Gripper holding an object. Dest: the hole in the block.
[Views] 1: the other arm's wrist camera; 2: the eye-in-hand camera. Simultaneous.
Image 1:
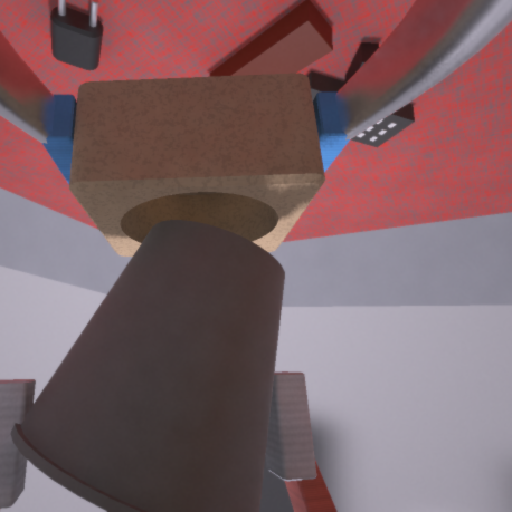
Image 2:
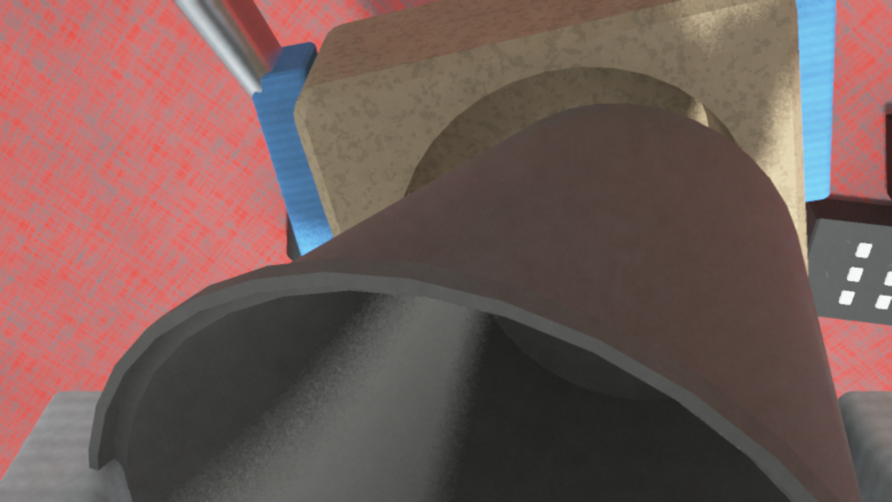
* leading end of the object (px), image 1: (215, 257)
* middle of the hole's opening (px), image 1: (198, 227)
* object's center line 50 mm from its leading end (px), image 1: (158, 409)
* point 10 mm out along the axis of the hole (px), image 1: (199, 254)
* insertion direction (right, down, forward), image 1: [-0.02, -0.95, 0.32]
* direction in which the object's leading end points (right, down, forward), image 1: [0.35, -0.87, 0.35]
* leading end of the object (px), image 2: (621, 264)
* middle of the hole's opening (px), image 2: (576, 241)
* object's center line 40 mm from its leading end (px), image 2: (537, 445)
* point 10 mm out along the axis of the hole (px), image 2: (585, 274)
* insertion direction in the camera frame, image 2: [0.00, -0.49, 0.87]
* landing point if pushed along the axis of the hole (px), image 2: (608, 226)
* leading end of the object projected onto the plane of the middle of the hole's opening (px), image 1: (213, 225)
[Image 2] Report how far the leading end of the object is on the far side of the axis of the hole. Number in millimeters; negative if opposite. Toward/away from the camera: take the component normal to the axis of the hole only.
-0.9
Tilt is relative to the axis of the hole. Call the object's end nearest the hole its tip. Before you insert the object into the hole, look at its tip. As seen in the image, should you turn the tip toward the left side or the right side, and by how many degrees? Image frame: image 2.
The left side, 21 degrees
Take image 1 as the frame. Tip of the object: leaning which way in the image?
Right
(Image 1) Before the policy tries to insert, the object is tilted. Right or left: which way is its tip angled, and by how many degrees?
Right, 22 degrees
